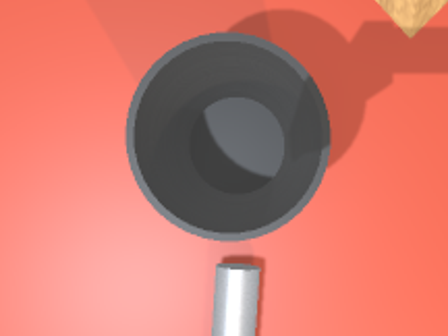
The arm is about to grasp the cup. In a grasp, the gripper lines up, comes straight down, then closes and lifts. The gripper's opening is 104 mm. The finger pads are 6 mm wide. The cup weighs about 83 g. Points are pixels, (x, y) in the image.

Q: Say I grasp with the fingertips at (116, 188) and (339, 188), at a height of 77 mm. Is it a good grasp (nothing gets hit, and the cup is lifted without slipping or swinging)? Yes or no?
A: Yes
